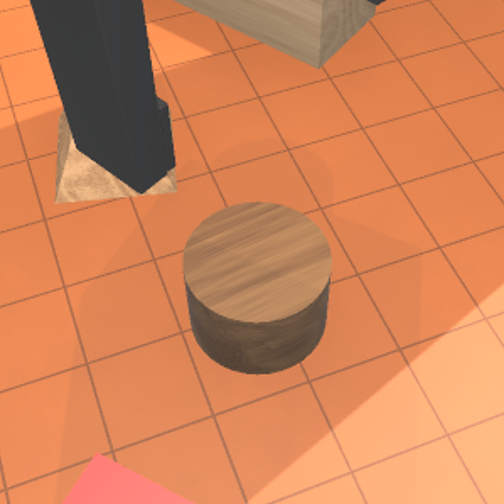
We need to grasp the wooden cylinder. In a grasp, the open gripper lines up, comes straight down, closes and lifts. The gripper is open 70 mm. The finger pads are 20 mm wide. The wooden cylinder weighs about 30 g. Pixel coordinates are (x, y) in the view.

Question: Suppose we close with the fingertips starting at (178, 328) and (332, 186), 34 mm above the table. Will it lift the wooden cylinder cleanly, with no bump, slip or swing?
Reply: No.
